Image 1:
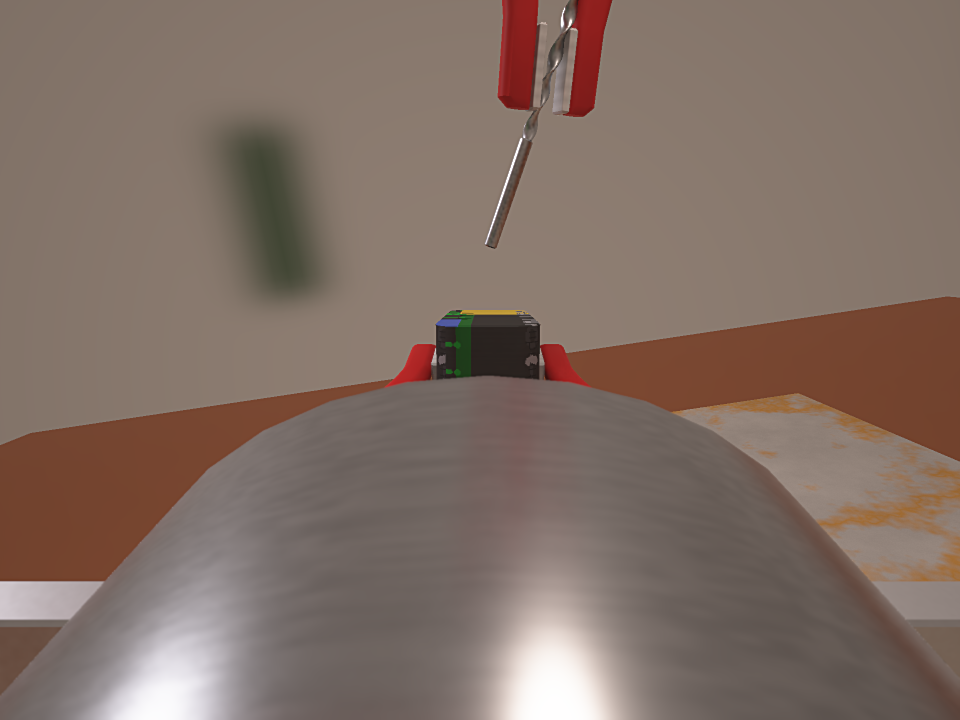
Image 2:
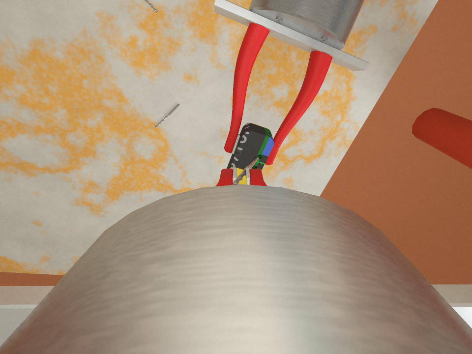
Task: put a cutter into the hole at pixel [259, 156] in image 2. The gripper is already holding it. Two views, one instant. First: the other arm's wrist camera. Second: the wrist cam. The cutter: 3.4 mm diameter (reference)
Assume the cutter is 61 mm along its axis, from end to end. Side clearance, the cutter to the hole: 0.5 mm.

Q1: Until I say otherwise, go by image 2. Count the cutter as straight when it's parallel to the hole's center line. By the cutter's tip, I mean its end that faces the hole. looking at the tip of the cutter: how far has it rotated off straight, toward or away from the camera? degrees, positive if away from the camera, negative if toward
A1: +16°
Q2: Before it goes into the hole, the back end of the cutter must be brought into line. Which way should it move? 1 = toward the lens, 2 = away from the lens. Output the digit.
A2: 2
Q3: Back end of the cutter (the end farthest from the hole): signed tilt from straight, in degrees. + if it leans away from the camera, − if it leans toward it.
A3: -16°
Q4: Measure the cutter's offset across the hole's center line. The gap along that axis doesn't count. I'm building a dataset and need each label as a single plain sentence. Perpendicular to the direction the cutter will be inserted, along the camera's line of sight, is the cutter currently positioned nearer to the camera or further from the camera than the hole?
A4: It is positioned nearer to the camera.
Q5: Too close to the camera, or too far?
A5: Too close.
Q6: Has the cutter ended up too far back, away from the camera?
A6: No
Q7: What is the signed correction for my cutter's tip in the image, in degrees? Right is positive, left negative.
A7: -13°
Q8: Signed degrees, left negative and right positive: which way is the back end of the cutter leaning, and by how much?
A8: -13°
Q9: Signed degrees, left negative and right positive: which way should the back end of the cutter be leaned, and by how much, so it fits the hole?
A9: +13°
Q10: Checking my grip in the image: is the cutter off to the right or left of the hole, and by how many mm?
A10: Left, 2.5 mm
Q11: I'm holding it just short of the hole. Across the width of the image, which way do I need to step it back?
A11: To the right.
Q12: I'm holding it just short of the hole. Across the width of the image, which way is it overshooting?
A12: To the left.
